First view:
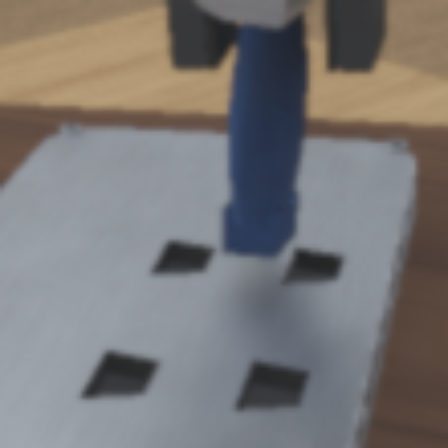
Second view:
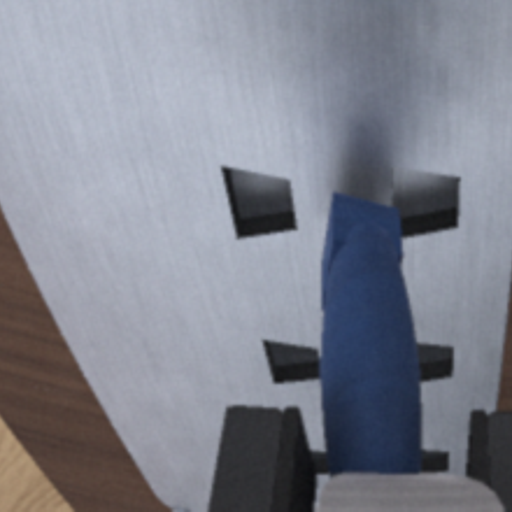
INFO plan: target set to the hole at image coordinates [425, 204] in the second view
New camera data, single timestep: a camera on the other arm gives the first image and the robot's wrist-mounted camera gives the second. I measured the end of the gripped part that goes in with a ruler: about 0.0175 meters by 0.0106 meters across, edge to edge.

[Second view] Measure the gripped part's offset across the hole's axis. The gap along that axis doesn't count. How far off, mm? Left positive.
11 mm

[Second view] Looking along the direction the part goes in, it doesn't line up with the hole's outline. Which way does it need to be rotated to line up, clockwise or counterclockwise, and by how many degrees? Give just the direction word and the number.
counterclockwise 11

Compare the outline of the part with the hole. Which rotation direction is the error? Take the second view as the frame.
Clockwise

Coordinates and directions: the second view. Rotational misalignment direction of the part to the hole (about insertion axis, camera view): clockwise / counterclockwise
clockwise

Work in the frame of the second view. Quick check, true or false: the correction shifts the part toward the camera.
True

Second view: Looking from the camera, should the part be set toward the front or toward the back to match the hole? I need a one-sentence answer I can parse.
It should be set toward the front.

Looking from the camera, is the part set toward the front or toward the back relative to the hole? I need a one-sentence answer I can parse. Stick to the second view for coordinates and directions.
It is set toward the back.

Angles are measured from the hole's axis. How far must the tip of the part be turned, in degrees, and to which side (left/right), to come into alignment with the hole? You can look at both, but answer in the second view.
4 degrees, right

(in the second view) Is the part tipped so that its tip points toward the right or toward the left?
Its tip points toward the left.
